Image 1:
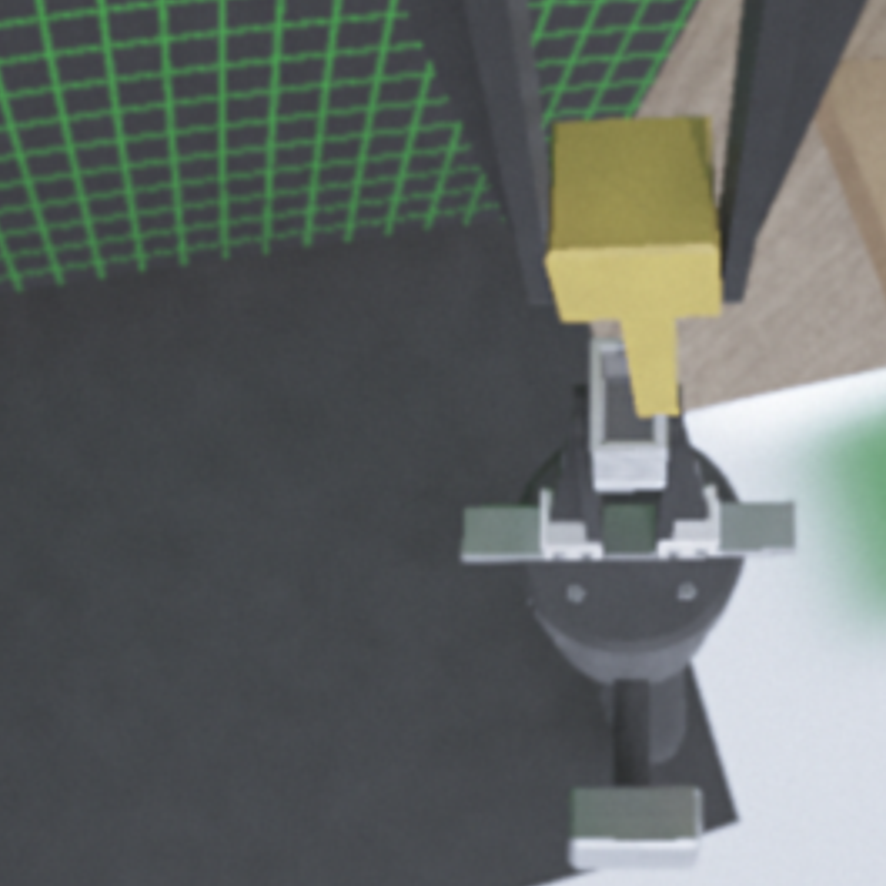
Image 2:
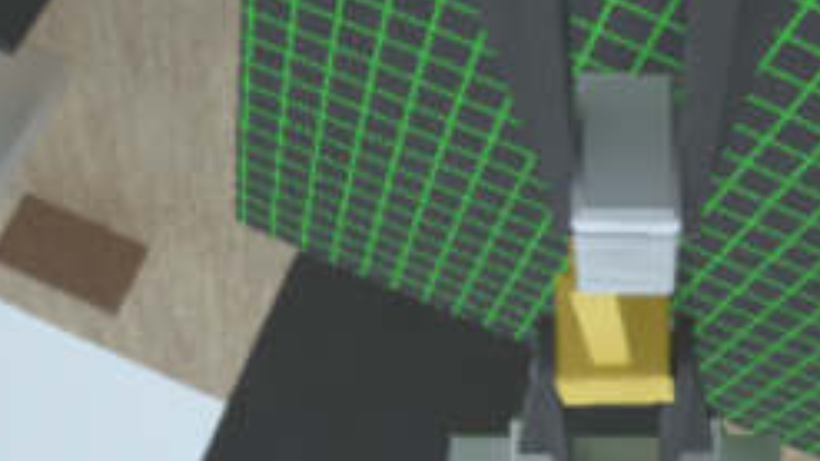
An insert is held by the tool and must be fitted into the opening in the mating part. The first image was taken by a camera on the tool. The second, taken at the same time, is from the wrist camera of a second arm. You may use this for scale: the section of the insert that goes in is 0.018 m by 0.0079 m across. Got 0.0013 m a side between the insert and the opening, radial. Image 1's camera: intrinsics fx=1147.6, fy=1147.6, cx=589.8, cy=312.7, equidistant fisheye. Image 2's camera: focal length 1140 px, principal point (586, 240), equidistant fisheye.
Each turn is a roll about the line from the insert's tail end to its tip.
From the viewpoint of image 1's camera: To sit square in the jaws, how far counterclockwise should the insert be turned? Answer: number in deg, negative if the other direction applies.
+0.1
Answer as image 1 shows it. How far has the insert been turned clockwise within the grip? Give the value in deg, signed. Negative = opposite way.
+0.1
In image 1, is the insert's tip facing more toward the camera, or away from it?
Away
